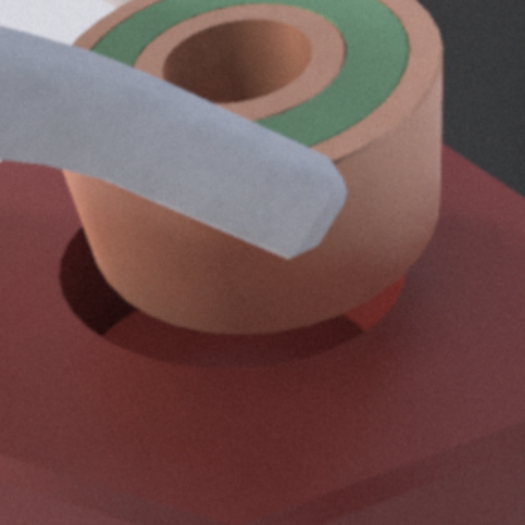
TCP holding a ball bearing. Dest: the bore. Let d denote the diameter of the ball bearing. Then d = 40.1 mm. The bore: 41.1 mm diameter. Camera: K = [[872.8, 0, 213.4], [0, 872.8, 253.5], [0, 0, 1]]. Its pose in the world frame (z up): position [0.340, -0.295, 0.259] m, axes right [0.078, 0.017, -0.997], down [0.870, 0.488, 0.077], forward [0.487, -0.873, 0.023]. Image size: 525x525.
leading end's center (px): [260, 200]
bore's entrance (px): [231, 256]
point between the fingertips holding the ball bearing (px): [301, 115]
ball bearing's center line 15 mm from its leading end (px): [242, 92]
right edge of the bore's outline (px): [403, 253]
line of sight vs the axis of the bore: 57°
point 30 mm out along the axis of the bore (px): [225, 8]
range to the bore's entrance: 10.5 cm
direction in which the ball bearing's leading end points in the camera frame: [0.16, 0.71, 0.69]
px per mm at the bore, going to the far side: 4.6
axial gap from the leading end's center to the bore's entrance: 7.5 mm
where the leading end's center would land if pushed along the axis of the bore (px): [260, 254]
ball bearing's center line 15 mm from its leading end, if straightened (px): [260, 77]

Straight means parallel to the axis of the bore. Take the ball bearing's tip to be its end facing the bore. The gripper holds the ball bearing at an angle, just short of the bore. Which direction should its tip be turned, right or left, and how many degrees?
Left, 7 degrees

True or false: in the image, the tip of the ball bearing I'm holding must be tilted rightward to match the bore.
False

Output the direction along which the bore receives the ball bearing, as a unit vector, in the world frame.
[1.00, -0.07, 0.05]

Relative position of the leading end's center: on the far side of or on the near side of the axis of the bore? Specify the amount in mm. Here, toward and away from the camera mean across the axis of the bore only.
far side, 0.2 mm

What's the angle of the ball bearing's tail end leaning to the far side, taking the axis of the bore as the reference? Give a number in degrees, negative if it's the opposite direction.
-11

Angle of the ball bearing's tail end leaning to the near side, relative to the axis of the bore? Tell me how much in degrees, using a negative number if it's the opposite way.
11

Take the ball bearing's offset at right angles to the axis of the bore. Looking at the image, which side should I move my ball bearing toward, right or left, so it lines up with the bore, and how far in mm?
Left, 3.6 mm

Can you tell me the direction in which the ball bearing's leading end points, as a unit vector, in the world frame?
[0.96, -0.25, -0.09]
